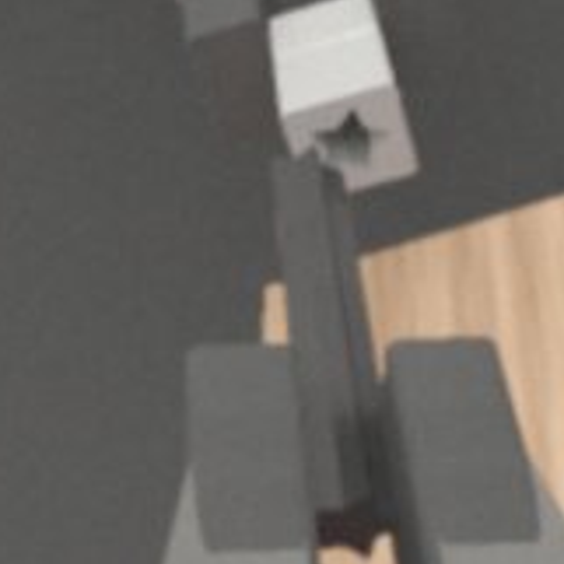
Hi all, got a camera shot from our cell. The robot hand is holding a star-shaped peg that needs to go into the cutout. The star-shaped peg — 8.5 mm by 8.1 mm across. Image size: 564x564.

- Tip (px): (304, 174)
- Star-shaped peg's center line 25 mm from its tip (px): (323, 315)
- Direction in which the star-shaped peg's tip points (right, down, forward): [0.00, -0.62, 0.79]
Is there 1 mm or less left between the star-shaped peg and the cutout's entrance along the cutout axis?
No
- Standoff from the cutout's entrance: 4.4 mm
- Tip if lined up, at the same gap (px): (354, 165)
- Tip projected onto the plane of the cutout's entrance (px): (300, 153)
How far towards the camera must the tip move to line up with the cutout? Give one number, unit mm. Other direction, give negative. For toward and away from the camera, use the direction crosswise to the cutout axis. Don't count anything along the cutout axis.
0.0
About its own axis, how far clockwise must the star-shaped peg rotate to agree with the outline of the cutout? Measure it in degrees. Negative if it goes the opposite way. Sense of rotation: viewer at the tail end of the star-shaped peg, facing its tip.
-14
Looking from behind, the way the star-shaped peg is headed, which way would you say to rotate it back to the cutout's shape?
Counterclockwise.
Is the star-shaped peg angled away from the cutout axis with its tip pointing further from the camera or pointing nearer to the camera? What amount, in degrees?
0 degrees
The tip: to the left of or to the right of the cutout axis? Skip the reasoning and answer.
Left
